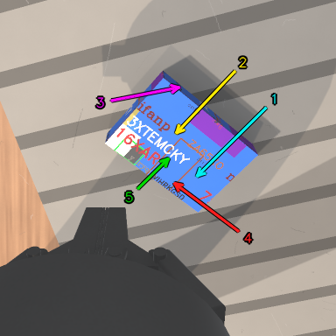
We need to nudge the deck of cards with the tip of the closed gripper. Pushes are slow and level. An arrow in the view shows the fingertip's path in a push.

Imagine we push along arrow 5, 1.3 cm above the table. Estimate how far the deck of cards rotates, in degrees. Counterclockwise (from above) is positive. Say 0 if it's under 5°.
0
